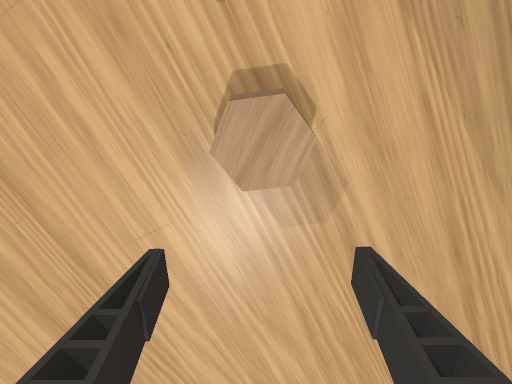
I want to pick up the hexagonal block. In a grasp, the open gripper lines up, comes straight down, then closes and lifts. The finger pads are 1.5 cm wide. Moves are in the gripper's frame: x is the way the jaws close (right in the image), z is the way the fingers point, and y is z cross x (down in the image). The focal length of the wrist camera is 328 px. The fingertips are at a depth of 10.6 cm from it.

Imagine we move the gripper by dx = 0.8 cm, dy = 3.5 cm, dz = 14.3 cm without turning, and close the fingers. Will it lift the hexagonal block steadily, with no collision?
No

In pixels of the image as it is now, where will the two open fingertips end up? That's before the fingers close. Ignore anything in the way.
(229, 188) and (307, 187)

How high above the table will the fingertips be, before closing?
0.9 cm

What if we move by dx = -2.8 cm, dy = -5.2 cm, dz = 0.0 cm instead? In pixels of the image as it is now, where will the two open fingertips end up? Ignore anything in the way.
(33, 104) and (264, 101)

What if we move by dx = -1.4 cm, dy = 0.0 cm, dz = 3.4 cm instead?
(153, 216) and (296, 215)

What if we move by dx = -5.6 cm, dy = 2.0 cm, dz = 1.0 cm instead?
(32, 294) and (190, 293)

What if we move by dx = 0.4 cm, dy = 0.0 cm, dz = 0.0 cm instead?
(180, 267) and (366, 265)

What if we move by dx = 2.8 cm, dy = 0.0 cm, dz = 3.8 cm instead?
(254, 211) and (394, 209)
